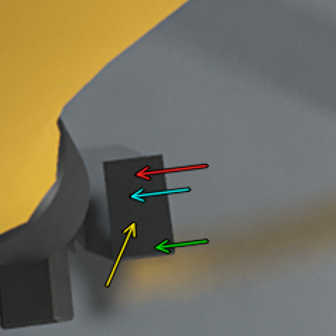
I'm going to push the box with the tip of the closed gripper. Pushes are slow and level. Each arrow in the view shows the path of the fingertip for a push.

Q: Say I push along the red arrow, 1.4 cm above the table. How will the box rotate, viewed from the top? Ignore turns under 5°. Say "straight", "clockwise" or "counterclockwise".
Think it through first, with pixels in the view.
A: The push goes from (206, 165) to (137, 174).
In the view, it goes mostly left.
The center of mass is at (139, 208).
The push's line passes above the center of mass.
Pushing left, above the center of mass, turns it counterclockwise.
Answer: counterclockwise
